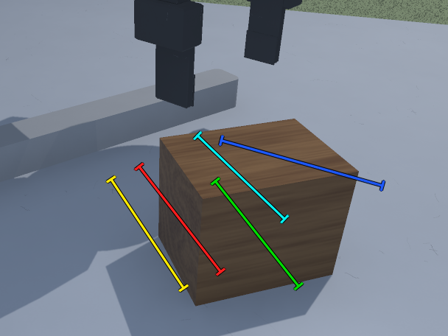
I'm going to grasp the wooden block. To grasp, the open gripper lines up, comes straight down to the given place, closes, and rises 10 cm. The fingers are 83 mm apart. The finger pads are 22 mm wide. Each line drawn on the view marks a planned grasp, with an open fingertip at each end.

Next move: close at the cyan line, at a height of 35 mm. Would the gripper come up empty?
Yes.
